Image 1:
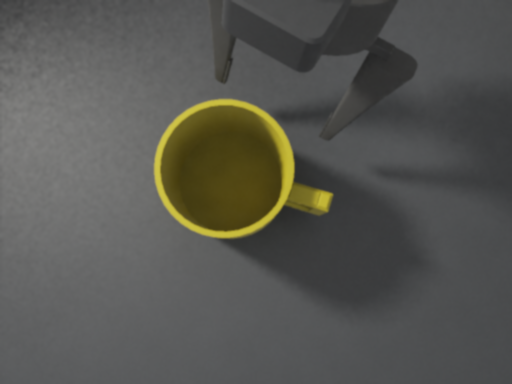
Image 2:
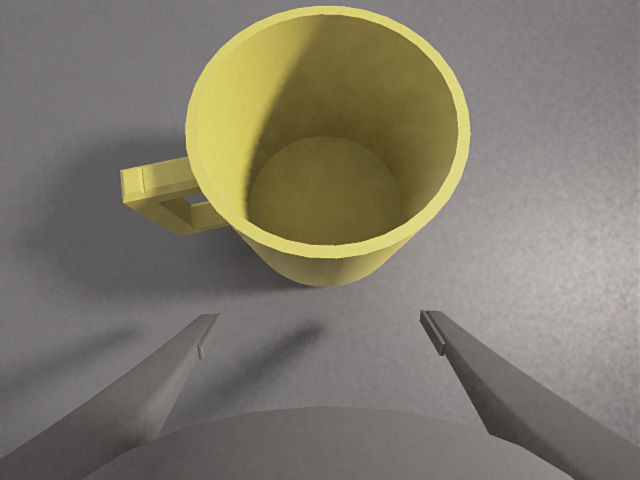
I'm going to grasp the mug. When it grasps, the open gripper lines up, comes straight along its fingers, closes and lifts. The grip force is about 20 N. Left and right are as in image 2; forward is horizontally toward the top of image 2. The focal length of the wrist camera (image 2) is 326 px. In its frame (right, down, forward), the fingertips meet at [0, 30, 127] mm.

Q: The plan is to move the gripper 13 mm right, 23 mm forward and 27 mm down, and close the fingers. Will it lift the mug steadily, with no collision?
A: No

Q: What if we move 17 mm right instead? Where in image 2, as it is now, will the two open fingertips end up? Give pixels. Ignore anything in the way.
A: [265, 318] and [463, 315]

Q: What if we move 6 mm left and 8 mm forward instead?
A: [207, 296] and [402, 293]

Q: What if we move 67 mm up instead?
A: [117, 316] and [524, 310]

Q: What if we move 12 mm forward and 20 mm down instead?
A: [236, 291] and [405, 289]

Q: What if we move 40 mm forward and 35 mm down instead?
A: [247, 240] and [394, 238]
